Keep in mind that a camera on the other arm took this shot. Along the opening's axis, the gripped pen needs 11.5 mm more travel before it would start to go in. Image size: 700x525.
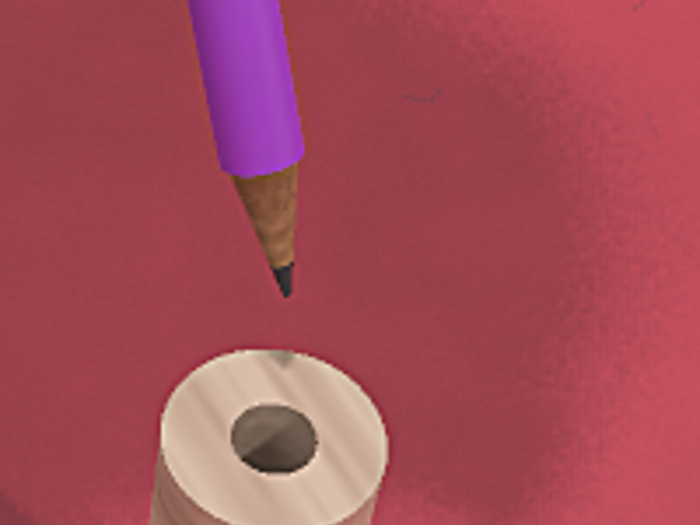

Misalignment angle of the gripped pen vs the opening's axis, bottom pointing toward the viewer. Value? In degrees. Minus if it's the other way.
20

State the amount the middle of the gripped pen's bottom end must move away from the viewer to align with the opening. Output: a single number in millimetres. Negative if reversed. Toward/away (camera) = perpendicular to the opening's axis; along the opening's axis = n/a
-7.4

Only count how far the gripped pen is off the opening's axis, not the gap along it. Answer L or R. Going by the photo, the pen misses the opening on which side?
L

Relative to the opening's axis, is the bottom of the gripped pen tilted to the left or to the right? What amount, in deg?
19 degrees right

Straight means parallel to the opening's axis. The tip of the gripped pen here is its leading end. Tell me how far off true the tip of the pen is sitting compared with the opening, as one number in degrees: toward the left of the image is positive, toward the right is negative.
-19°

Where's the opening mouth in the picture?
(274, 438)

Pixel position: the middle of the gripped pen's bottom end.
(287, 294)

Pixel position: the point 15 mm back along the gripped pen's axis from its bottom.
(259, 142)

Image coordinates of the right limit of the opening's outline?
(317, 447)

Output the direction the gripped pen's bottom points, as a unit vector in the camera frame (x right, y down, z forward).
[0.19, 0.85, 0.49]

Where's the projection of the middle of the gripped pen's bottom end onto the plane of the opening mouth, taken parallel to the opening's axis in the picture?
(272, 373)

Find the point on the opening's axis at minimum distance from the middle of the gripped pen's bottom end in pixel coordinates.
(289, 361)

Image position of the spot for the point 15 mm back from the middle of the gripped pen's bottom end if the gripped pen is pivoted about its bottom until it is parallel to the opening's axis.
(308, 180)
